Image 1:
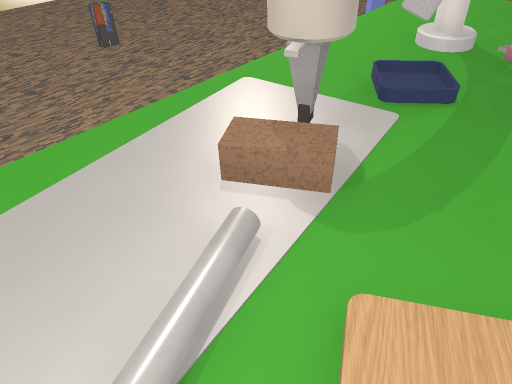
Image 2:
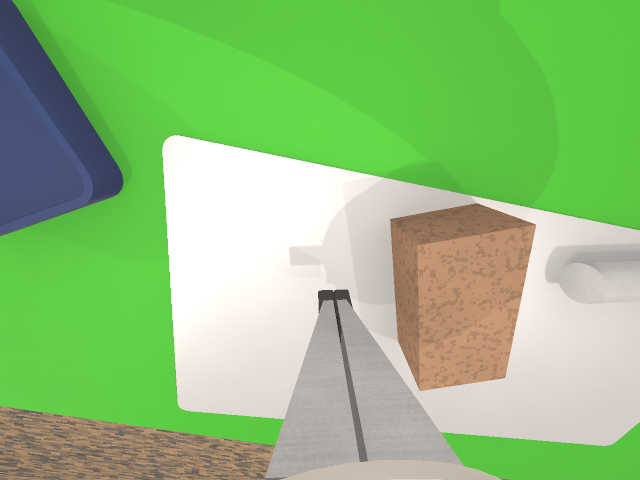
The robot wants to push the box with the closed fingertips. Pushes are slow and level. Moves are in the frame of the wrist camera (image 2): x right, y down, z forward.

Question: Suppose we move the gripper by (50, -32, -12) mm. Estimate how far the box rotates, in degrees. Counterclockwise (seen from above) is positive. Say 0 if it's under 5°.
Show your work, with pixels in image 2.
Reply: The push goes from (333, 298) to (427, 243).
In image 2, it goes mostly right.
The center of mass is at (447, 298).
The push's line passes above the center of mass.
Pushing right, above the center of mass, turns it clockwise.
Answer: -22

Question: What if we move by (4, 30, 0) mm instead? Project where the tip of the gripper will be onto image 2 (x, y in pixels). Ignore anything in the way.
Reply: (340, 348)

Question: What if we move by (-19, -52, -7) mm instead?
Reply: (300, 207)

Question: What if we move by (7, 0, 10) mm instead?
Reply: (344, 294)
